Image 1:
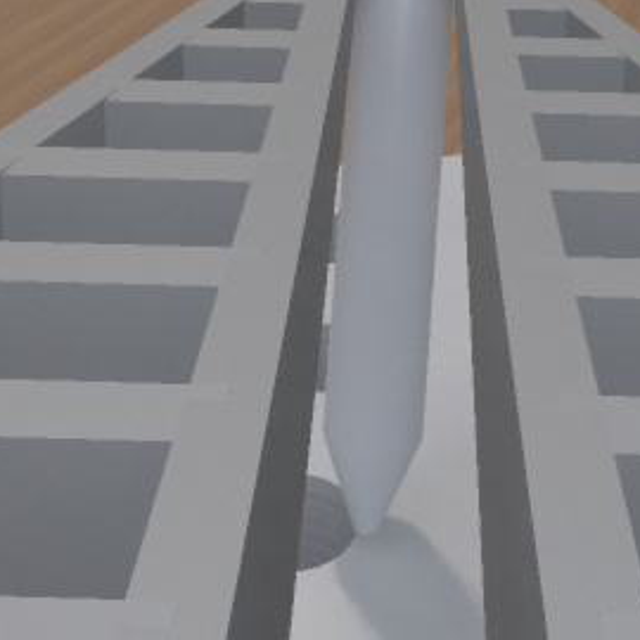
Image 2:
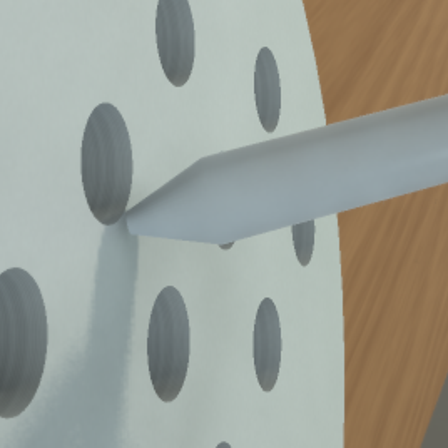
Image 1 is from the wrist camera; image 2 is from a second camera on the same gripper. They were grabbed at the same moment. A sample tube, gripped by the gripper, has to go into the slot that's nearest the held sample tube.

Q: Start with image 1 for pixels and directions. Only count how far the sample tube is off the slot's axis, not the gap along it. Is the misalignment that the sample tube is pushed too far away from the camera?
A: No
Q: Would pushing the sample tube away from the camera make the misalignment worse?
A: No
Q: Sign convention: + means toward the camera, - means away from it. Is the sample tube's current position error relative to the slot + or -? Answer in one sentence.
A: The error is +.
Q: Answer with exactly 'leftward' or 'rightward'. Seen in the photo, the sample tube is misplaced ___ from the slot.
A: rightward
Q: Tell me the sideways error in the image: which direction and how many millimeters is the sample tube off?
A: Right, 7.3 mm
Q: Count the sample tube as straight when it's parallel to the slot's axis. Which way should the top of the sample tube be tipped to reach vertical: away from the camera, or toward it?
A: toward
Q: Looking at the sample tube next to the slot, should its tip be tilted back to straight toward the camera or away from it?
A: Its tip should be tilted back away from the camera.
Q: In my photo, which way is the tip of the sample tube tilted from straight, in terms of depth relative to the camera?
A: Toward the camera
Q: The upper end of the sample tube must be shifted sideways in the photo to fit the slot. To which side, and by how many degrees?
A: Left, 4°
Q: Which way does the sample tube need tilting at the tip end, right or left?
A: Right
